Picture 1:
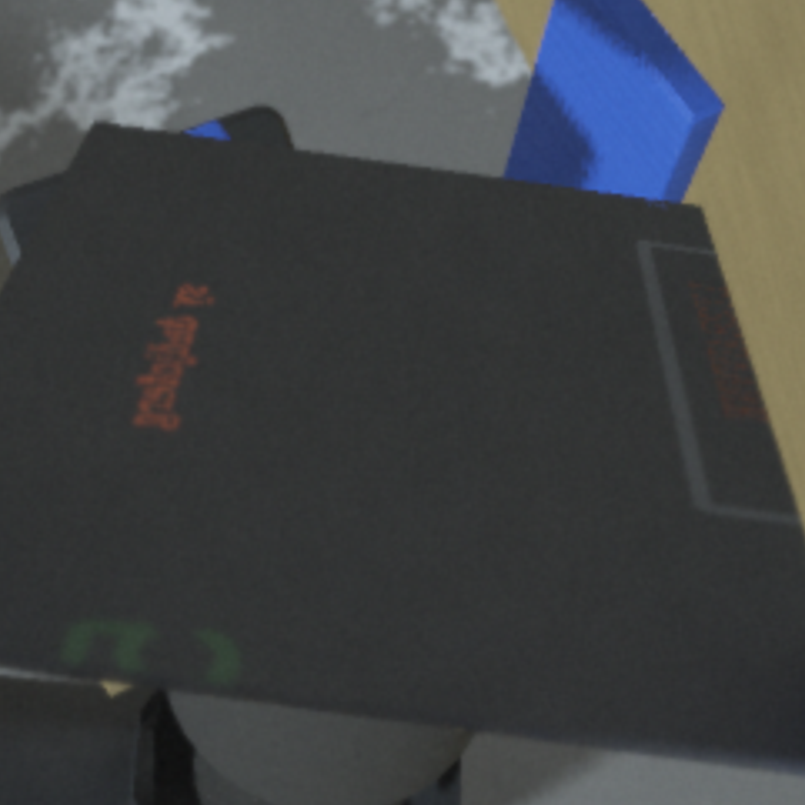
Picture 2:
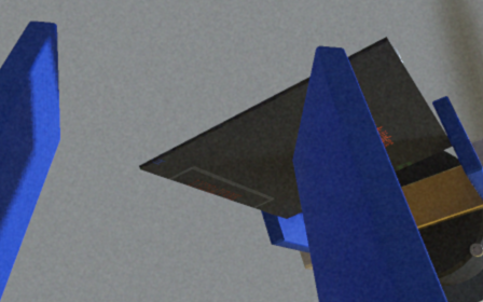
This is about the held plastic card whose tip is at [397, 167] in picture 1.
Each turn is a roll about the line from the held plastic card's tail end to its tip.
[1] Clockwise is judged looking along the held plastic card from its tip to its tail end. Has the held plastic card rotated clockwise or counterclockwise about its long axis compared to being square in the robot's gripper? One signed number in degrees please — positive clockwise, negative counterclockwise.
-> -3

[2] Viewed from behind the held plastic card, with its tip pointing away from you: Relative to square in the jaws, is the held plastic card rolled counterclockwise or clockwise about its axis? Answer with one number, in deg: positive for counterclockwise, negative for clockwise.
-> -3

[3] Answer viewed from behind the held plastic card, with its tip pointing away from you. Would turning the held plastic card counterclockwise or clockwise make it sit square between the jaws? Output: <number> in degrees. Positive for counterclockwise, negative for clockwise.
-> 3
